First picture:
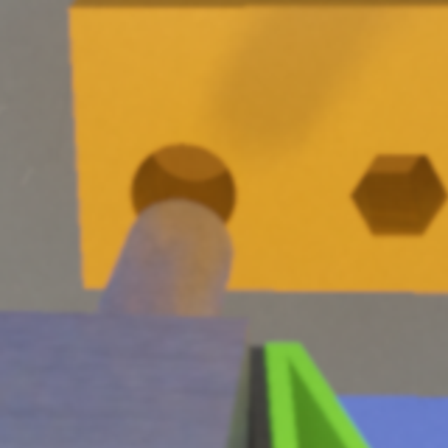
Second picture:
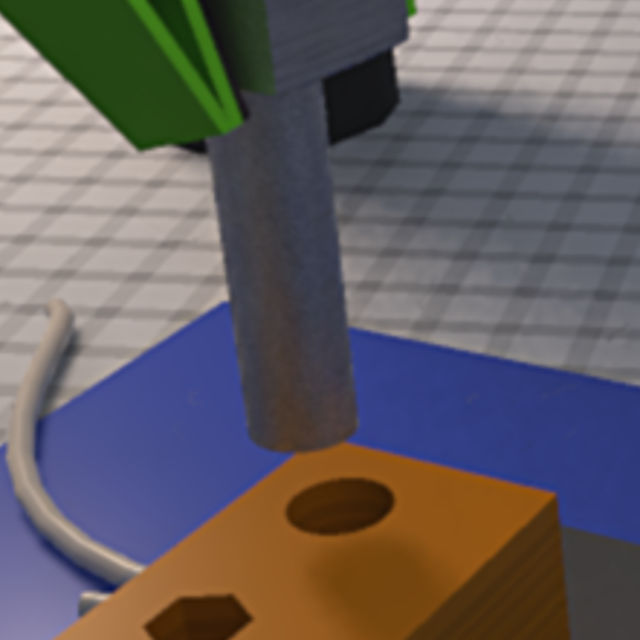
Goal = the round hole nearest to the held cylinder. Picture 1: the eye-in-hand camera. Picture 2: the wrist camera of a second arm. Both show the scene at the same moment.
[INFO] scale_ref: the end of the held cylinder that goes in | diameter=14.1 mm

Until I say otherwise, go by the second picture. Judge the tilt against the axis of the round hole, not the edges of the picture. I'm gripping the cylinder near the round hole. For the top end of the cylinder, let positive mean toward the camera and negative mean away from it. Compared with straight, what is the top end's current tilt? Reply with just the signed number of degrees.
-1.6
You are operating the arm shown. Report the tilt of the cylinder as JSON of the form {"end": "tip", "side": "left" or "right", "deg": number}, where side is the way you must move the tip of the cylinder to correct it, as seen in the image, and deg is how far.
{"end": "tip", "side": "right", "deg": 2.3}
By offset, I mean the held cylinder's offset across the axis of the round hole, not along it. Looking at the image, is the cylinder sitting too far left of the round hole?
Yes
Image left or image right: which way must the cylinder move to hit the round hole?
Image right
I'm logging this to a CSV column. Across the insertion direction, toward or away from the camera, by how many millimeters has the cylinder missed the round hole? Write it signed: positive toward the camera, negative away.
-2.4
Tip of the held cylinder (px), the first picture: [179, 252]
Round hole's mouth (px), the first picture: [183, 195]
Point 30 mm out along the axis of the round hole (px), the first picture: [166, 281]
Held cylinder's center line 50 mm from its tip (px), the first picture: [120, 433]
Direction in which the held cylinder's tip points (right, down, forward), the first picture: [0.12, -0.45, 0.88]
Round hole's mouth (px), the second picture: [340, 505]
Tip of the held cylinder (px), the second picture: [303, 427]
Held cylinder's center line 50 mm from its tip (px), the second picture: [256, 47]
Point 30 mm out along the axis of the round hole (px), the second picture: [306, 301]
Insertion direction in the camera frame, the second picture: [0.01, 0.84, 0.54]
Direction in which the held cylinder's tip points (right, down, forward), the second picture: [-0.02, 0.86, 0.51]
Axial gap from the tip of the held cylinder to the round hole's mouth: 11.2 mm
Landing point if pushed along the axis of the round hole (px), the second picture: [316, 500]
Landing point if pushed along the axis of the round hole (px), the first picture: [184, 221]
